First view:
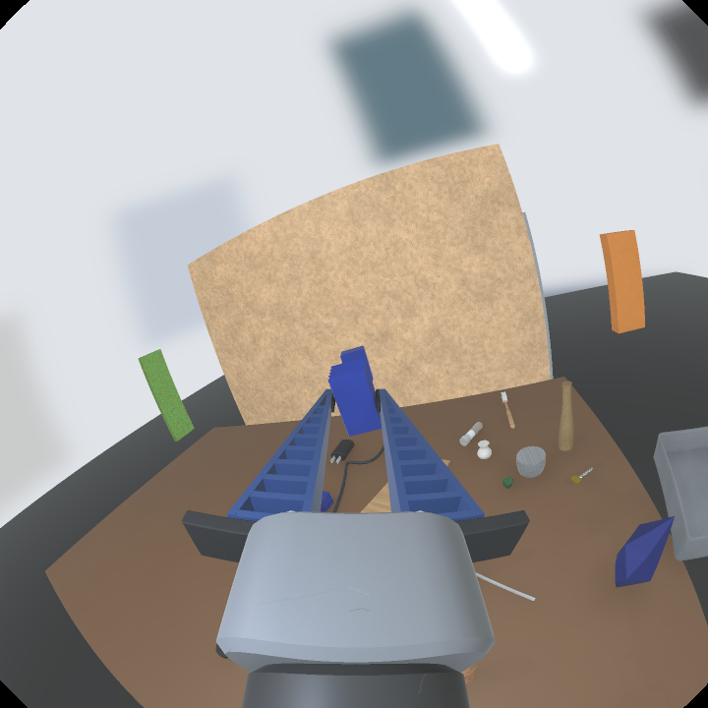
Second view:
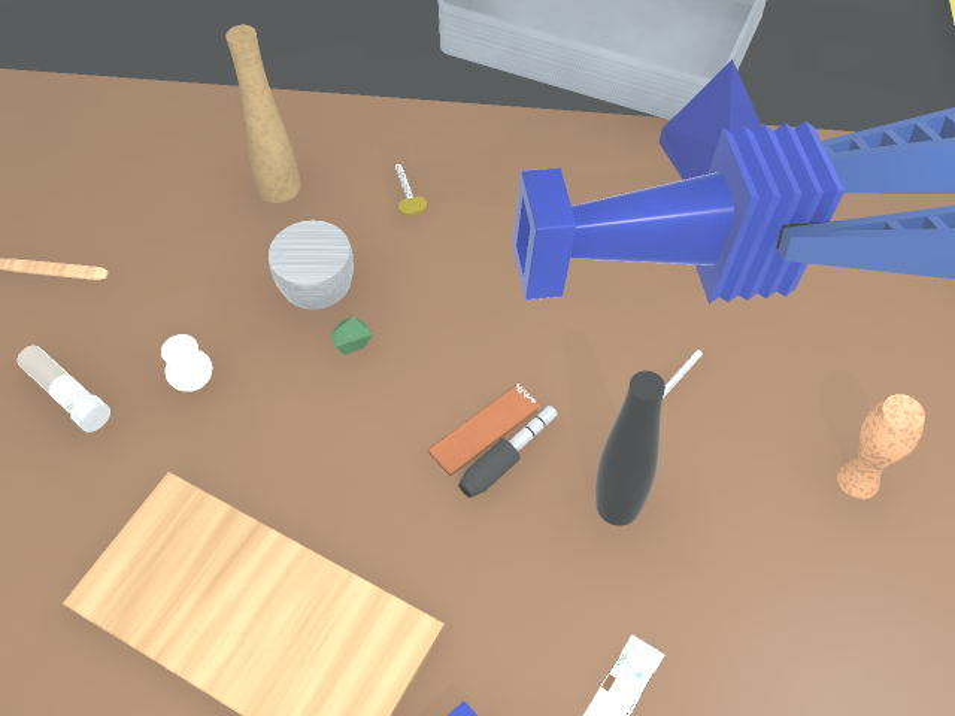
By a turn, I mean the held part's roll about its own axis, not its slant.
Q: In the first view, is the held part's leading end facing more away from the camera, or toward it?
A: away
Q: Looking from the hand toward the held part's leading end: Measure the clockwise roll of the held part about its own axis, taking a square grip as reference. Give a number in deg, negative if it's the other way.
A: -17
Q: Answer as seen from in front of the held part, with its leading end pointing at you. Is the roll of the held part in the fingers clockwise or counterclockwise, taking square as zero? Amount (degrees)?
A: 17 degrees clockwise
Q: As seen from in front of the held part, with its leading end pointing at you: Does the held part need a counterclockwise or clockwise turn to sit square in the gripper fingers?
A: counterclockwise
